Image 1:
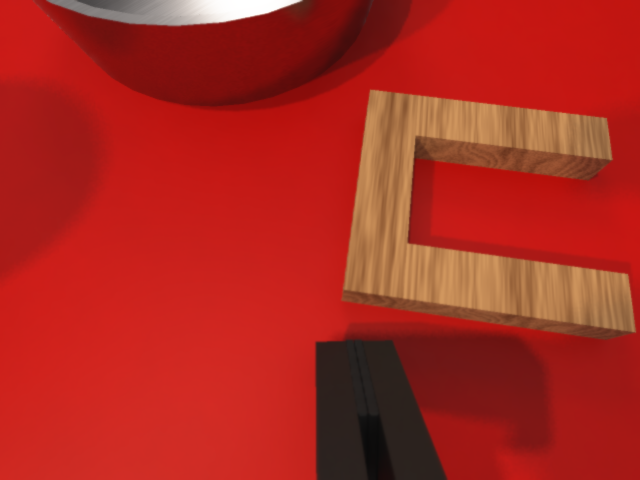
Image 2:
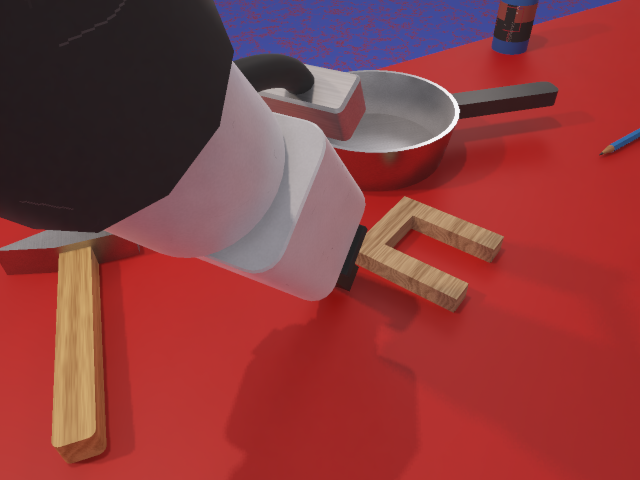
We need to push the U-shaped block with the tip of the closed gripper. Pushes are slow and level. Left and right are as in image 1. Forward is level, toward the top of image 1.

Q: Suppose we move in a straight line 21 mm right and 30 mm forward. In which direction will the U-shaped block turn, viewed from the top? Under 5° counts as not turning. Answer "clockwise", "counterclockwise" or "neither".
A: neither

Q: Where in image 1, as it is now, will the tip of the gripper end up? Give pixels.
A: (419, 265)

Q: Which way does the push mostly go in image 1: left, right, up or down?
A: up

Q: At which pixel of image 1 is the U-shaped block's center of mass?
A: (460, 203)
